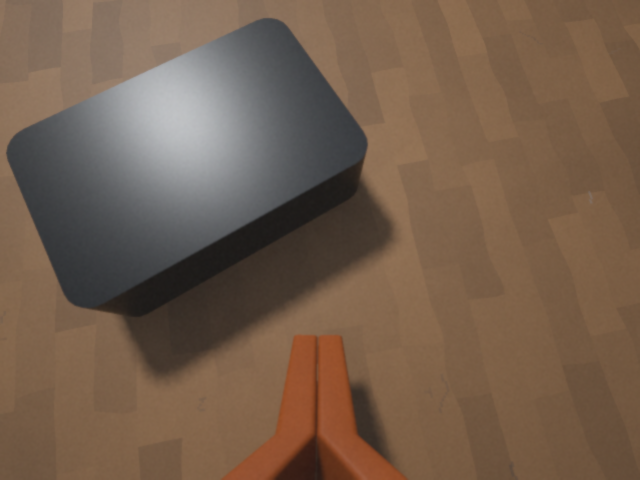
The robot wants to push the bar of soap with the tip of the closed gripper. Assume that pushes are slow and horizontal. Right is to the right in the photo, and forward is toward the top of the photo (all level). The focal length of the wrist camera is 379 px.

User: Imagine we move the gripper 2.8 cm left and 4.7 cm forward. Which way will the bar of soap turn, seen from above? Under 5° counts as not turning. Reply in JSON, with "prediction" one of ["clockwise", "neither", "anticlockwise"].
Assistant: {"prediction": "neither"}

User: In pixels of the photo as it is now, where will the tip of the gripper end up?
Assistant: (224, 200)

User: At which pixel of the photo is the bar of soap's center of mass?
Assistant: (202, 167)

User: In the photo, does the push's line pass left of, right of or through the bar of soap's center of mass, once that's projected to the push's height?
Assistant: Through it

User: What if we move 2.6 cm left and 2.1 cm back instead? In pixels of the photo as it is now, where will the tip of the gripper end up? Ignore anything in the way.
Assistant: (213, 451)

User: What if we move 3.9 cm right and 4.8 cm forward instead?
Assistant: (444, 198)
